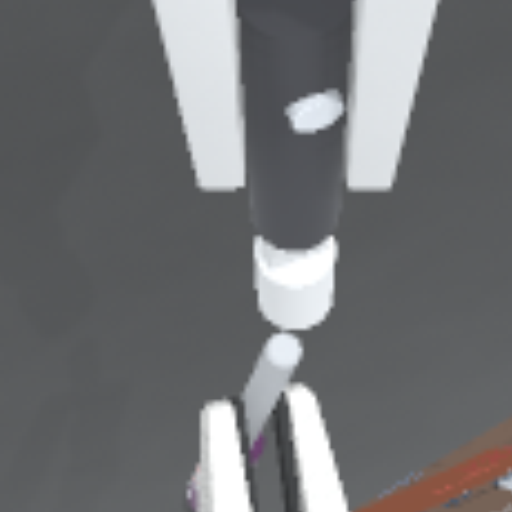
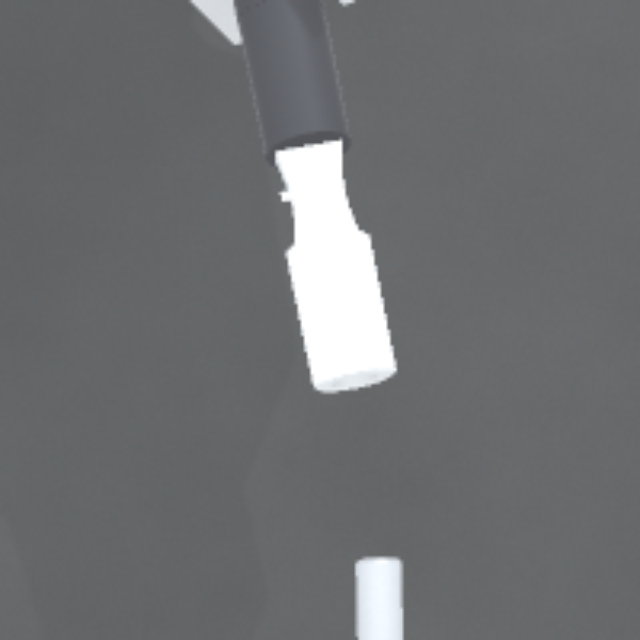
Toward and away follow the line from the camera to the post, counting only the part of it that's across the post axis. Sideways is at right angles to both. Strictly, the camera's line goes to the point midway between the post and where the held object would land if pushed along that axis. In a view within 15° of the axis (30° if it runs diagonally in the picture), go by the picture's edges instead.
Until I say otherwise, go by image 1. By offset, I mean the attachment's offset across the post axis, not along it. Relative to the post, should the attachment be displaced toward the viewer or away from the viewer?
Away from the viewer
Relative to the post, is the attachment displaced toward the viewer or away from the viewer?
Toward the viewer
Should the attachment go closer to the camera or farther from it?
Farther
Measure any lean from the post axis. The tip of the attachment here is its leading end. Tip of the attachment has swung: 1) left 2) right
2
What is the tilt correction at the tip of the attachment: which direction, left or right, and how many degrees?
Left, 9°
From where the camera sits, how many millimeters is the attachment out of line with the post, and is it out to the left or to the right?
2.2 mm, to the left
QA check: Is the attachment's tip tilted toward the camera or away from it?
The tip is tilted 5° away from the camera.
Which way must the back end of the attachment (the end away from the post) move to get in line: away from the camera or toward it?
Away from the camera
